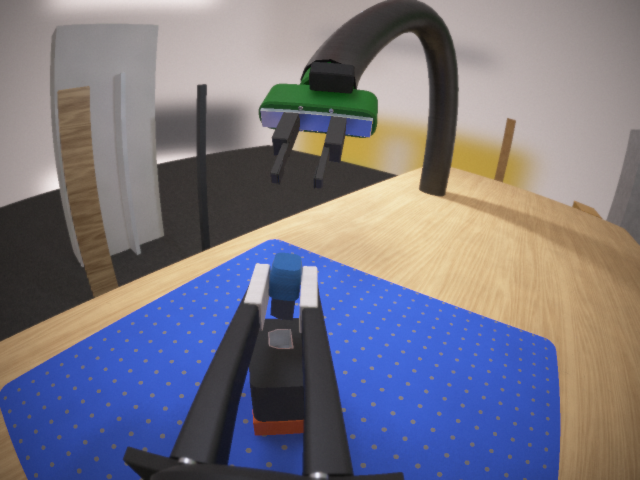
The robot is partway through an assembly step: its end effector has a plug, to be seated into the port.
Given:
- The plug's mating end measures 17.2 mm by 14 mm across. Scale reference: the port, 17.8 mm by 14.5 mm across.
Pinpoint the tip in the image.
(282, 310)

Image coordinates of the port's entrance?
(280, 338)

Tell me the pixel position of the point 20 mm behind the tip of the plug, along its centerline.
(285, 284)

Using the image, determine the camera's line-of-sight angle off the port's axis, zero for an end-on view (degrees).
45°

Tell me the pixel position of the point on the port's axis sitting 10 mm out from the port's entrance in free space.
(280, 328)

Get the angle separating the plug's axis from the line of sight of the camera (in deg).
51°

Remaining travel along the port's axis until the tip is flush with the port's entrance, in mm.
29 mm

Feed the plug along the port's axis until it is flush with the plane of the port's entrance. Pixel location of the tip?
(281, 342)

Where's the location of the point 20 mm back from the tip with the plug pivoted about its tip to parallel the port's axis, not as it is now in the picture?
(283, 284)

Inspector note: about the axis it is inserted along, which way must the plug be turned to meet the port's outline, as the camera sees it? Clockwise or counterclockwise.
counterclockwise

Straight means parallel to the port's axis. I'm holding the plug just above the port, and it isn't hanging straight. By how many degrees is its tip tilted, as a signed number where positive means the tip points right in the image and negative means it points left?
-3°

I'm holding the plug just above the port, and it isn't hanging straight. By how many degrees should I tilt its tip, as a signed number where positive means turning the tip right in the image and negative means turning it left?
3°

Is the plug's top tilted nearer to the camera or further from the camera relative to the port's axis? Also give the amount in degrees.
Further, 1°

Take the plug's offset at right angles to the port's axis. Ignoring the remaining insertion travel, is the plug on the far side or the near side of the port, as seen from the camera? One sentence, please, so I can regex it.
It is on the near side.

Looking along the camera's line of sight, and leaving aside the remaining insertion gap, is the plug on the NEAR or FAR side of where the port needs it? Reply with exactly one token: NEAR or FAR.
NEAR
